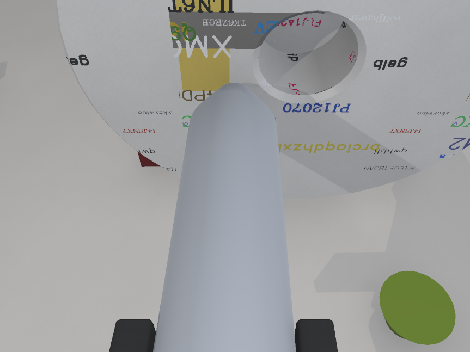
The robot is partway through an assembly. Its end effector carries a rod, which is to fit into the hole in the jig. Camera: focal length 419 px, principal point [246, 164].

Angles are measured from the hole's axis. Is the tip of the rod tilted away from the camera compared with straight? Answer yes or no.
yes
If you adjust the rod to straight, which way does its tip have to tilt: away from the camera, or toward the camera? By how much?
Toward the camera, 8 degrees
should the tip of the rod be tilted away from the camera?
no
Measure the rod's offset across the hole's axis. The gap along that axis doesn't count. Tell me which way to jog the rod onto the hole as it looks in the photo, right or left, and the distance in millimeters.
Right, 24 millimeters
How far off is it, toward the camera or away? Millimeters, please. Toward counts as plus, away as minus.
-7 mm
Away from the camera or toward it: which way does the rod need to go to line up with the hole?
toward
